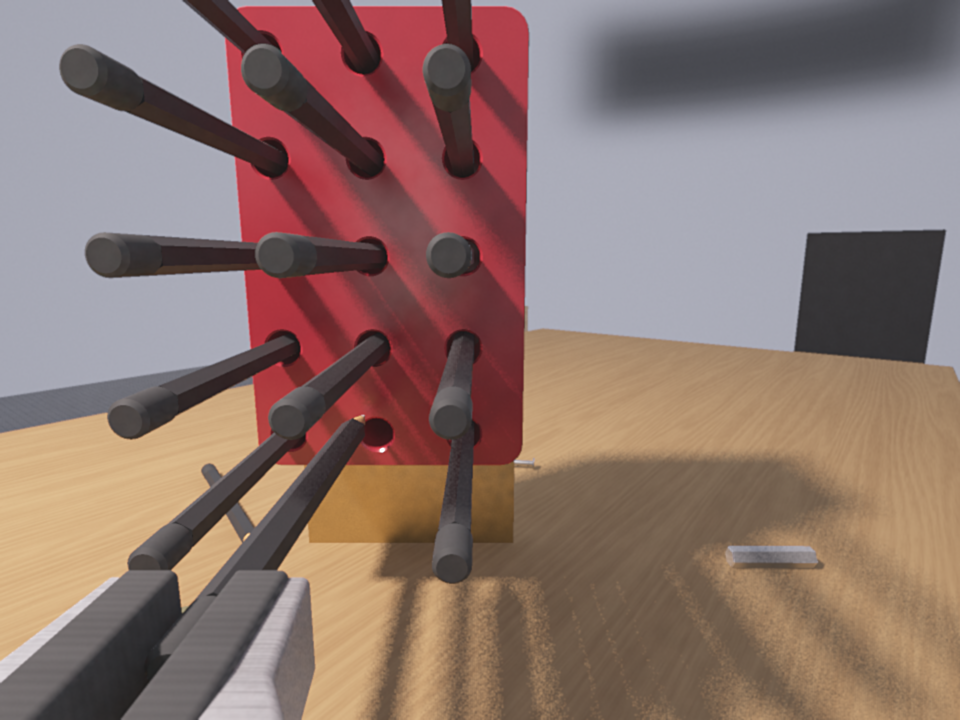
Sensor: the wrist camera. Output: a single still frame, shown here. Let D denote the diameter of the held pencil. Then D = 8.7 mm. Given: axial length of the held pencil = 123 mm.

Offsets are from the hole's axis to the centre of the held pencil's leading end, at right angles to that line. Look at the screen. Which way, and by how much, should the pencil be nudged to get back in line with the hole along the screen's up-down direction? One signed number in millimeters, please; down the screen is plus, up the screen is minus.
+7.8 mm

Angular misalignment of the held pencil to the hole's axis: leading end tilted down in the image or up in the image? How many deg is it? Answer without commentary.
0.2° down

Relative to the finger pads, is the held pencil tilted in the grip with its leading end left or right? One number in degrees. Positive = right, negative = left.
0.0

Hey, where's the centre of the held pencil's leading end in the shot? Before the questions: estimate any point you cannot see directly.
[363, 416]

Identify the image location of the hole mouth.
[376, 434]

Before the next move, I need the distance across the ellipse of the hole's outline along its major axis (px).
34

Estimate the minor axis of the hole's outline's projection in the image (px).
31

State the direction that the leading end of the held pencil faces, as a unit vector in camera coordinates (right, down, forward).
[0.00, -0.19, 0.98]

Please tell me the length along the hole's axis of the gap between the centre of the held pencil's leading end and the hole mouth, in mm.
2.4

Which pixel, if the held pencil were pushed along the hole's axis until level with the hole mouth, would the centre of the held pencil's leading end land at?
[365, 414]

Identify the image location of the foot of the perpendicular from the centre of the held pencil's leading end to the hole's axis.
[375, 436]

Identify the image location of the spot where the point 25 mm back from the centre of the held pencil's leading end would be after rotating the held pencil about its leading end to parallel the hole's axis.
[346, 439]
